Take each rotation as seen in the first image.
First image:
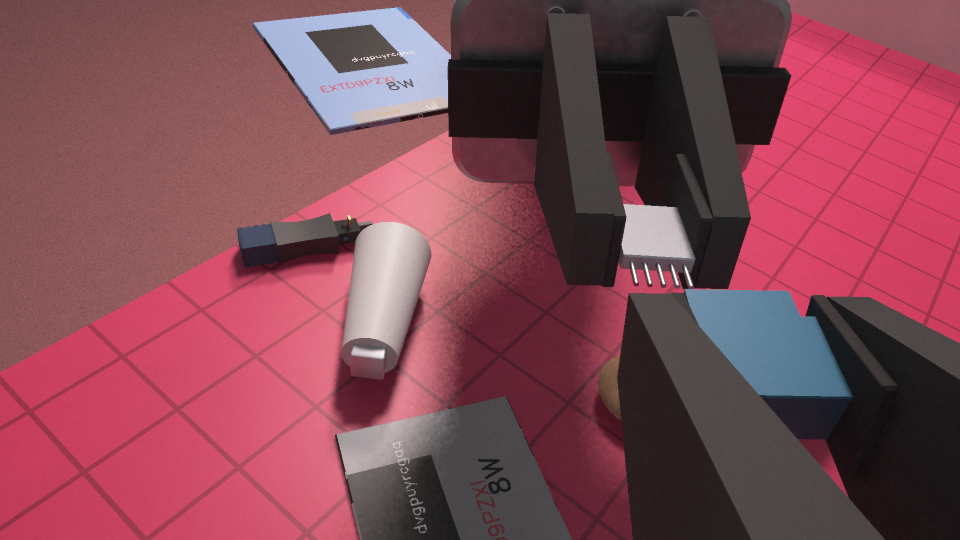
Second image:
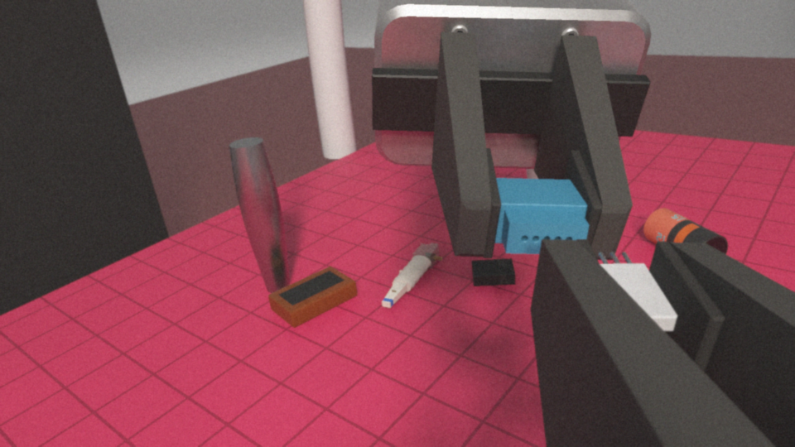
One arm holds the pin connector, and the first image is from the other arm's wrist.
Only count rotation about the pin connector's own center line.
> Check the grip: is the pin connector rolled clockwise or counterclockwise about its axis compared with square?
clockwise

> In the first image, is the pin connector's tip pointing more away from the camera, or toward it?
toward
